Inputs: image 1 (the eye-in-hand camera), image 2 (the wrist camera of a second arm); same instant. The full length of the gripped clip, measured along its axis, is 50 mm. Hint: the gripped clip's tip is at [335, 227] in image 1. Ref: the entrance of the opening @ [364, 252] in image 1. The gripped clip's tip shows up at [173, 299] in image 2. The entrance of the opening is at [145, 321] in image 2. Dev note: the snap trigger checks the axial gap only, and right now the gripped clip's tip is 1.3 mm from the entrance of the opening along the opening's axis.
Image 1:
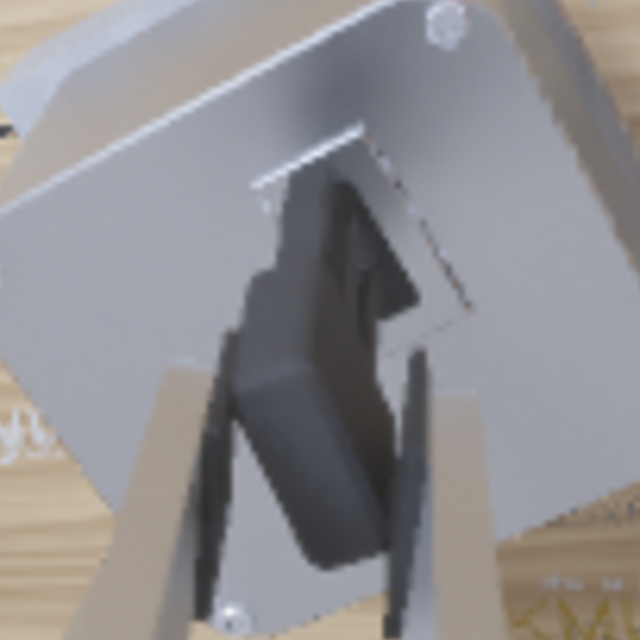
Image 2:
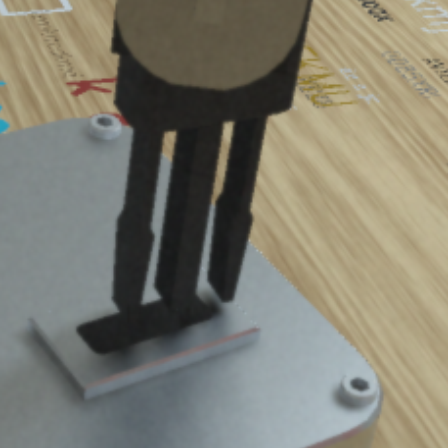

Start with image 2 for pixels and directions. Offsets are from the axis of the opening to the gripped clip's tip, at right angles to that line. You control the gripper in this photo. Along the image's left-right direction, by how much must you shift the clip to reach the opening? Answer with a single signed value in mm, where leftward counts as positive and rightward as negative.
+3 mm
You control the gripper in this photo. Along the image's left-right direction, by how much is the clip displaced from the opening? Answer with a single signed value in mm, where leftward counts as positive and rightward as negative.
-3 mm
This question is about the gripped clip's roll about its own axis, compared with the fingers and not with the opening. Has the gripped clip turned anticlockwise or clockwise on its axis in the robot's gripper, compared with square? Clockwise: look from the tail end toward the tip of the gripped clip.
Anticlockwise
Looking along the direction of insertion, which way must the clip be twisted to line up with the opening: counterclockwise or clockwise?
counterclockwise
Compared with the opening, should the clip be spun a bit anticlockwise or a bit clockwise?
anticlockwise
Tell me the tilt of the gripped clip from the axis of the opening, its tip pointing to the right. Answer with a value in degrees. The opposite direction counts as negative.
0.0
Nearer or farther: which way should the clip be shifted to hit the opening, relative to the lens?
Nearer
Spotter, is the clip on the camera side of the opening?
No
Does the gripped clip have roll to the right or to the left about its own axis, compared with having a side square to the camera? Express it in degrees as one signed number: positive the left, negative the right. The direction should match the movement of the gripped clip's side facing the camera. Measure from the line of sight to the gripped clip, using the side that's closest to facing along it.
-30.5
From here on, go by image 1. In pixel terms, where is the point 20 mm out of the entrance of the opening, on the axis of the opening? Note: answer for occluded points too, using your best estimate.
[359, 335]
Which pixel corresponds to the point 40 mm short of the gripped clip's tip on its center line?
[317, 413]
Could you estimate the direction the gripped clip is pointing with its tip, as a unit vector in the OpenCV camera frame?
[0.11, -0.46, 0.88]
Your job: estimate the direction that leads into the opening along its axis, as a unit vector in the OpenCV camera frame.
[0.11, -0.46, 0.88]
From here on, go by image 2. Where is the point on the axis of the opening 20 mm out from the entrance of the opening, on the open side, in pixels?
[164, 194]
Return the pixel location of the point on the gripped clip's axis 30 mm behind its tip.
[204, 101]
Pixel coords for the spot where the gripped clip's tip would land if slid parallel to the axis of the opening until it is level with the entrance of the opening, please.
[171, 307]
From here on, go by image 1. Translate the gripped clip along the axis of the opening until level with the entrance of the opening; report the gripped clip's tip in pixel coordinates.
[336, 223]
